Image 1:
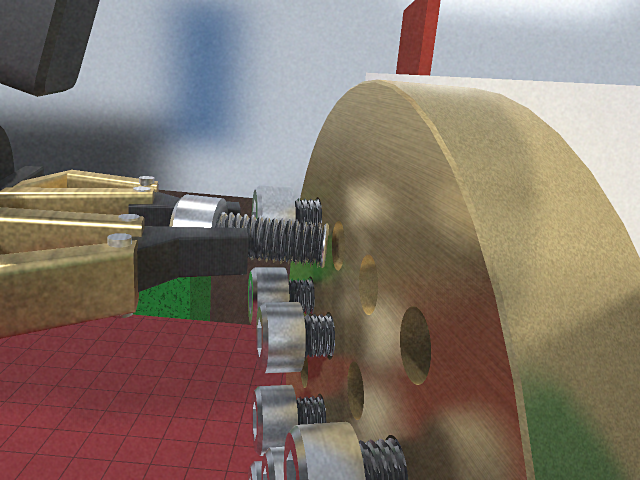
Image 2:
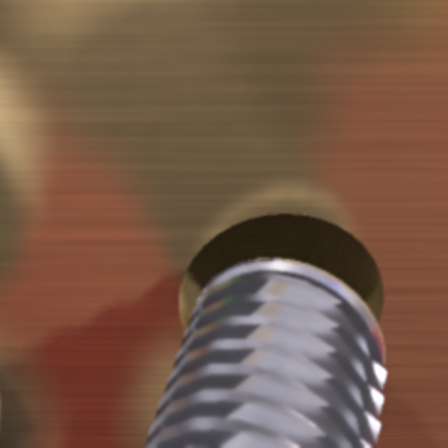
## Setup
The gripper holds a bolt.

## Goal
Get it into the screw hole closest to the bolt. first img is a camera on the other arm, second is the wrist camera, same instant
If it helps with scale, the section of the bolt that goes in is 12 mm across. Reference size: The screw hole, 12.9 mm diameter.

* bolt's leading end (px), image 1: (326, 245)
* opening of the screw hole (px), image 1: (338, 245)
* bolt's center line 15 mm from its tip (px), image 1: (269, 239)
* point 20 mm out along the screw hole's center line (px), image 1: (261, 244)
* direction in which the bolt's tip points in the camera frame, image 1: [0.99, 0.11, -0.05]
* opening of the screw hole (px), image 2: (281, 301)
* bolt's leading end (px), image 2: (288, 337)
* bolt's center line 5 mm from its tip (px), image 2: (273, 397)
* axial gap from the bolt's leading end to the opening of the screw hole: 3.1 mm
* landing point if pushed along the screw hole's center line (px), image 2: (281, 302)
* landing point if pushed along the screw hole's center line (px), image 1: (338, 245)

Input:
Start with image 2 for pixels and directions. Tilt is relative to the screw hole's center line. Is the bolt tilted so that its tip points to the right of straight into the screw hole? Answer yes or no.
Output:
yes

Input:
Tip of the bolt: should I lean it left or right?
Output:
Left.

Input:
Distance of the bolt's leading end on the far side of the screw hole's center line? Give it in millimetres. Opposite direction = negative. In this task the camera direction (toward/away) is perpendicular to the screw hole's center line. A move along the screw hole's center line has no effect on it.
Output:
0.1

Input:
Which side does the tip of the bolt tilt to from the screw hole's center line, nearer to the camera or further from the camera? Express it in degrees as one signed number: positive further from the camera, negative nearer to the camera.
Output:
4

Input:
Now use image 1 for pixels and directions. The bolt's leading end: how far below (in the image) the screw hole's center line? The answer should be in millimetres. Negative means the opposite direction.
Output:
0.1
